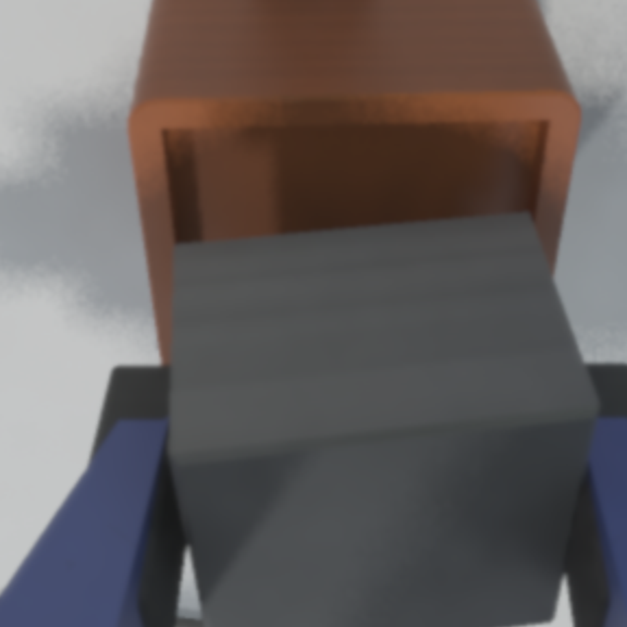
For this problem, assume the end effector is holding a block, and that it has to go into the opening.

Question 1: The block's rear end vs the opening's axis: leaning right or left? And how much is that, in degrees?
right, 3 degrees
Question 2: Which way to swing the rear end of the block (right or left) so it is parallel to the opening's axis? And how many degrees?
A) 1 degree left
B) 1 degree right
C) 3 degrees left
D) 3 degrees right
C
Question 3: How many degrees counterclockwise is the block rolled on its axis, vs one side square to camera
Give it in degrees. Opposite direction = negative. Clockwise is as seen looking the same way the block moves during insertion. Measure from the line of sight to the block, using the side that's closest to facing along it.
-5
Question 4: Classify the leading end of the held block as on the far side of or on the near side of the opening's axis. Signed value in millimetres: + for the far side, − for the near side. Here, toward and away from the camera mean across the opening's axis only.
5.0
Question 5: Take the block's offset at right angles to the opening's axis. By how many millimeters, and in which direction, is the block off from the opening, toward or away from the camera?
5.0 mm away from the camera
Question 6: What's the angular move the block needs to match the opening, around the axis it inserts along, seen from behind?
2 degrees clockwise
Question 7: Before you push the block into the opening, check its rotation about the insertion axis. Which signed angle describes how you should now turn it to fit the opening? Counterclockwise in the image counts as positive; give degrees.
-2°
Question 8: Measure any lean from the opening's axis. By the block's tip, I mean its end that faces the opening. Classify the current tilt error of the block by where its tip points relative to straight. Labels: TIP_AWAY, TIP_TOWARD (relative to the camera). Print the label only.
TIP_TOWARD
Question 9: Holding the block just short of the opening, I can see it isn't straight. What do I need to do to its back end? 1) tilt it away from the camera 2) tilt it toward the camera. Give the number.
2
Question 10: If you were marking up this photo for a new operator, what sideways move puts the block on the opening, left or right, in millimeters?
Right, 0.7 mm
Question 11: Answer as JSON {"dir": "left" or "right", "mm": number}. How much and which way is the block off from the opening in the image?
{"dir": "left", "mm": 0.7}
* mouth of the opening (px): [355, 267]
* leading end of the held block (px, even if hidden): [355, 342]
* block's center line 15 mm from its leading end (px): [371, 443]
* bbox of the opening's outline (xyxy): [160, 119, 550, 391]
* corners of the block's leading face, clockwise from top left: [181, 244], [520, 213], [496, 420], [214, 452]
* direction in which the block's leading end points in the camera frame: [-0.14, -0.61, 0.78]
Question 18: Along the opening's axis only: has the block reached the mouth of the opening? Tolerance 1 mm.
no
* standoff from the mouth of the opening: 8.0 mm
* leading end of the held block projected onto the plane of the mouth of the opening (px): [352, 295]
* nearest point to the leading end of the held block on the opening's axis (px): [359, 312]
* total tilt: 4 degrees
